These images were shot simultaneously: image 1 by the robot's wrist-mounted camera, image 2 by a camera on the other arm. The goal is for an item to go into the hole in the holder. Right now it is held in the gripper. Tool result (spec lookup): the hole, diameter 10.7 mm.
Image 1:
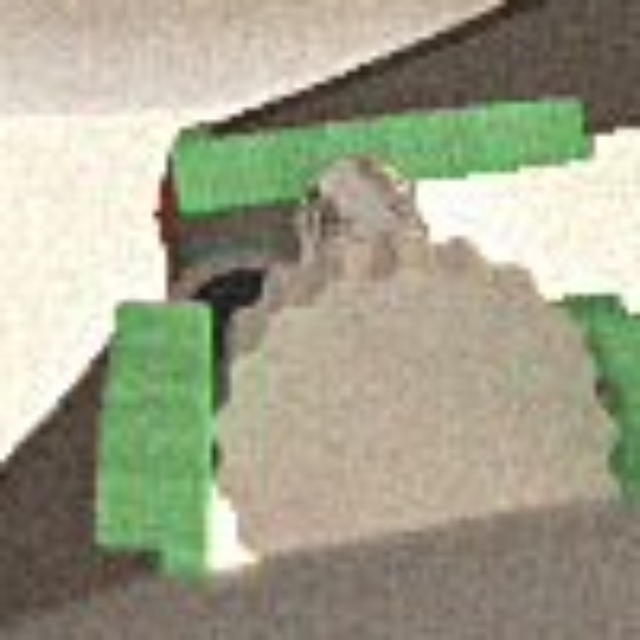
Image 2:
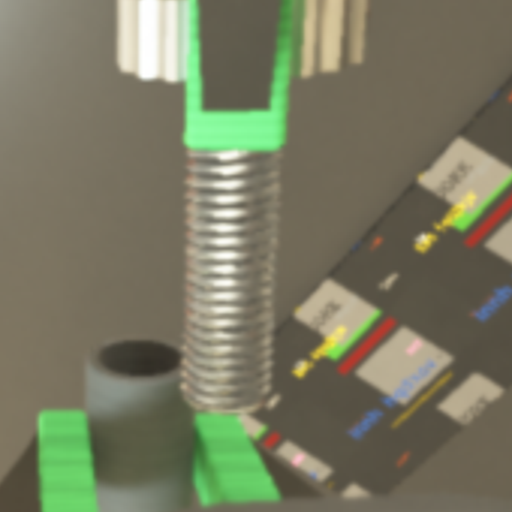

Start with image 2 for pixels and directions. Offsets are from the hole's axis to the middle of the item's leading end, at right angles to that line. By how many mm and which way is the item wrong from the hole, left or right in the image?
10 mm right
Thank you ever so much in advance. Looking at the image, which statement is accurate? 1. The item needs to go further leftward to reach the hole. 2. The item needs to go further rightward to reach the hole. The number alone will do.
1
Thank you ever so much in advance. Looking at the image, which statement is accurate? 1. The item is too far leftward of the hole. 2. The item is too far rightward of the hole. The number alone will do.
2
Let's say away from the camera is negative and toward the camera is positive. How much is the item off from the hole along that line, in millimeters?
+10 mm
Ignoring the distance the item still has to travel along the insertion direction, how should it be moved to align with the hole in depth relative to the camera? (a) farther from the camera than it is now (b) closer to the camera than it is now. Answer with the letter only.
a
